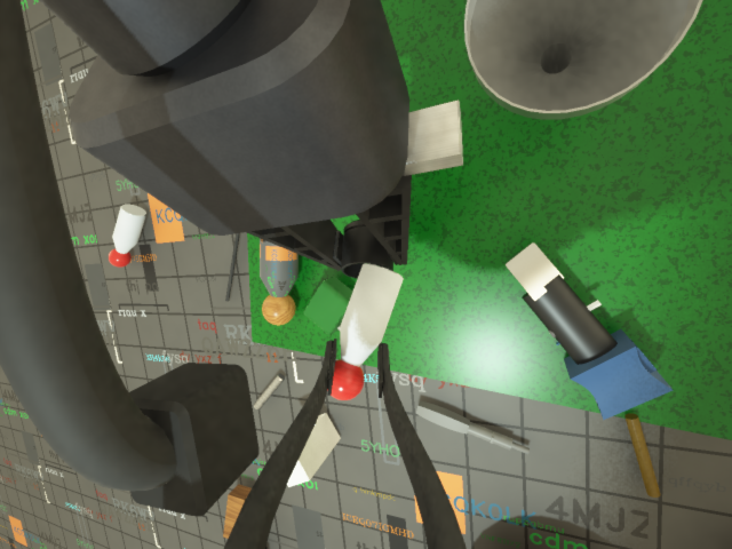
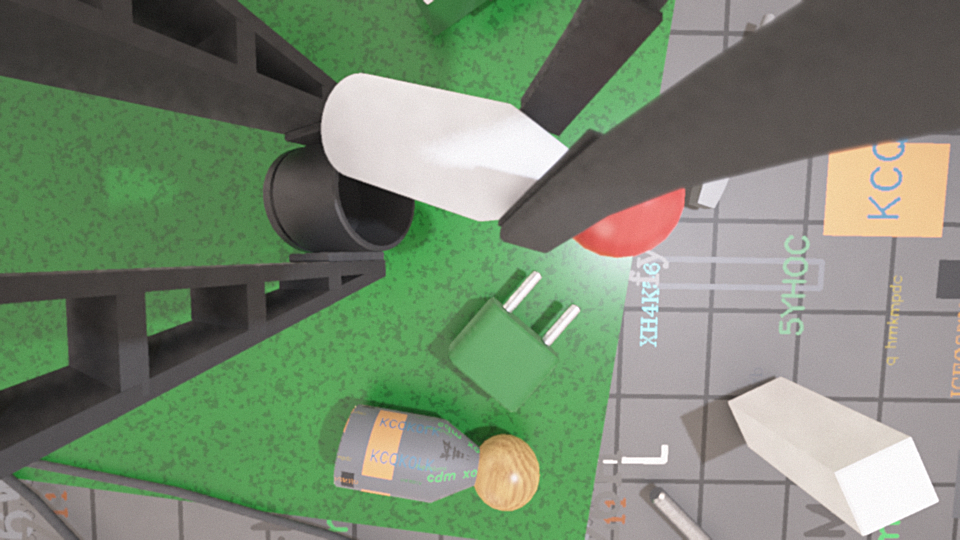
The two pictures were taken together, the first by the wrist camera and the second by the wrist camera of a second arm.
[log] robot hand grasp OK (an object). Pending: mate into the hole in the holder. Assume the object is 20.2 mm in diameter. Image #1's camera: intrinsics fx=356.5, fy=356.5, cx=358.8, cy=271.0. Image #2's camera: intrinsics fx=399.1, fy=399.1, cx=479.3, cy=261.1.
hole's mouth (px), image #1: (367, 272)
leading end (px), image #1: (383, 270)
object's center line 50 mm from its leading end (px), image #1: (346, 373)
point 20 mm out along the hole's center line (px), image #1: (365, 310)
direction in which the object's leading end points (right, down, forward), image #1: [0.34, -0.93, 0.12]
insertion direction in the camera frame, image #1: [0.05, -0.94, 0.33]
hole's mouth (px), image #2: (379, 193)
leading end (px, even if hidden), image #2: (359, 127)
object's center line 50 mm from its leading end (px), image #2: (599, 193)
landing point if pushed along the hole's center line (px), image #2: (347, 130)
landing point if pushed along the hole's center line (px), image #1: (383, 263)
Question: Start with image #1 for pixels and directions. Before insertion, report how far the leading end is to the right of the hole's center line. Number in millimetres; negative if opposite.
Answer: 8.0
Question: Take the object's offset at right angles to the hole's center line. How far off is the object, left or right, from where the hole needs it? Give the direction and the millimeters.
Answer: 8.0 mm right
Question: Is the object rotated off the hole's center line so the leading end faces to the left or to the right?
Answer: right
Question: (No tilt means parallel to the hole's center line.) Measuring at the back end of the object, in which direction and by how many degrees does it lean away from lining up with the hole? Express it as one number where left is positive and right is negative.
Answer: +18°
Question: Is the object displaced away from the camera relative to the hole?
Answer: No
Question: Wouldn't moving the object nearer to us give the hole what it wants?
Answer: No
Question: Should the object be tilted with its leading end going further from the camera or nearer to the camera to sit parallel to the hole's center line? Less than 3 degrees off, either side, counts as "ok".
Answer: further
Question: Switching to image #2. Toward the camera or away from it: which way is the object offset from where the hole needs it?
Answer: Toward
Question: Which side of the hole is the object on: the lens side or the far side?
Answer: the lens side
